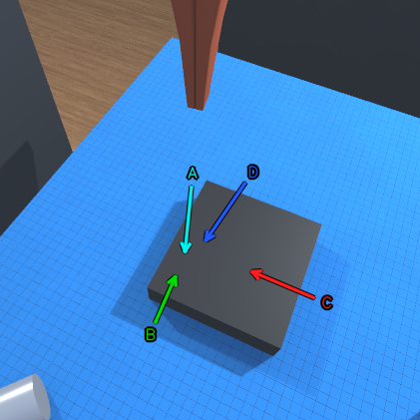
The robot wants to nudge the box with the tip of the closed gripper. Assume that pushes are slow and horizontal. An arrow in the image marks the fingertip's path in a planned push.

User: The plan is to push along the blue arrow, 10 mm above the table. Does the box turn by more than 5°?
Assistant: Yes
